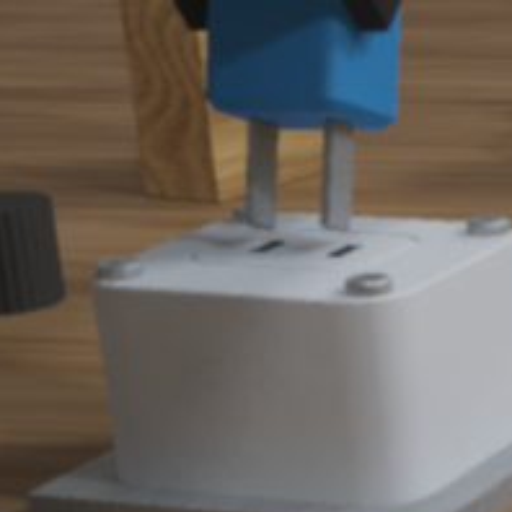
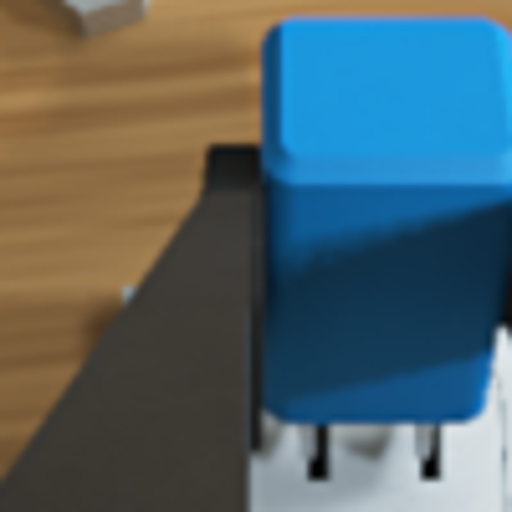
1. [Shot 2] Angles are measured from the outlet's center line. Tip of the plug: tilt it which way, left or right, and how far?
1.5° to the left

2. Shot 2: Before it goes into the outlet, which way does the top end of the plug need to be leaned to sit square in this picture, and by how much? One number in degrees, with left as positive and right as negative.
-1.5°

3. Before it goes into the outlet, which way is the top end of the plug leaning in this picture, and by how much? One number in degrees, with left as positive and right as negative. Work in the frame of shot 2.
1.5°

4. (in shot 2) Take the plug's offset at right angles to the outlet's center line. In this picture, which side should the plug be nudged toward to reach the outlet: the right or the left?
It should be nudged toward the right.

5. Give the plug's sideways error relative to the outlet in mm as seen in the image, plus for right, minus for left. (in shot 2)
-1.4 mm

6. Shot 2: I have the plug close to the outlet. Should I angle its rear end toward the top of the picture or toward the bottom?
Bottom
